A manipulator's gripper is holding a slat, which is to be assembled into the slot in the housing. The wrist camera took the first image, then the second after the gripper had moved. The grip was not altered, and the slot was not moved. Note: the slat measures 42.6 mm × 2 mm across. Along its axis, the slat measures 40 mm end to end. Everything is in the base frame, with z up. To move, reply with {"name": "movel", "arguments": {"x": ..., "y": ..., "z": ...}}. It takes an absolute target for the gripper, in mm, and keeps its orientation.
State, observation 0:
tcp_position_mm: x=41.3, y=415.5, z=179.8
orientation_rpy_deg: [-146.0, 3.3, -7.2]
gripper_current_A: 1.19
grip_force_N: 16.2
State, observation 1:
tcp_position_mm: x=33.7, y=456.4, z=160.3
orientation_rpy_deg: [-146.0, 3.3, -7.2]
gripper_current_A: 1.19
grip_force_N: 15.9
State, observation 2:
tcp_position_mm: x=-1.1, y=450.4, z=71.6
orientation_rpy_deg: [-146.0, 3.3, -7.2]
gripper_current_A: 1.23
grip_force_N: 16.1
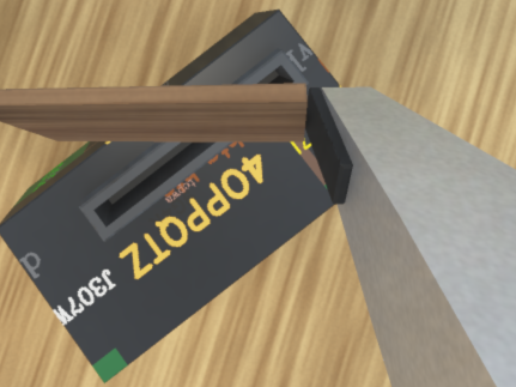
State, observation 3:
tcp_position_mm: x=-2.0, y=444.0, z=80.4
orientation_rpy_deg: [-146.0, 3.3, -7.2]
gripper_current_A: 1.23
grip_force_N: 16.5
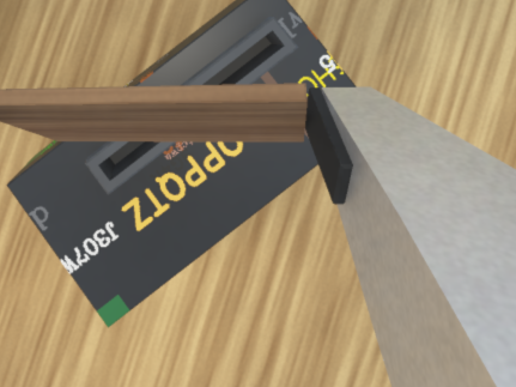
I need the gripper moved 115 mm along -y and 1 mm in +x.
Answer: {"name": "movel", "arguments": {"x": -1.0, "y": 329.0, "z": 80.4}}
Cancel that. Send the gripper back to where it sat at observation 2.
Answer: {"name": "movel", "arguments": {"x": -1.1, "y": 450.4, "z": 71.6}}
